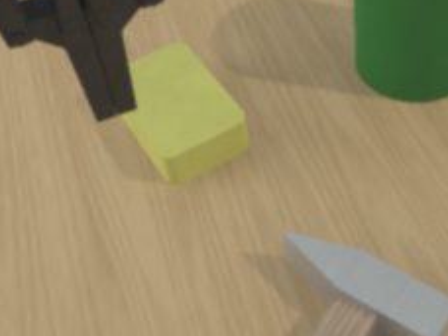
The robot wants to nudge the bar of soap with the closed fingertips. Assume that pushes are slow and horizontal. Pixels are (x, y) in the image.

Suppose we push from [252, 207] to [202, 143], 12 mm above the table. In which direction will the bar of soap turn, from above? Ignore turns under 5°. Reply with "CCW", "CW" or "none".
none
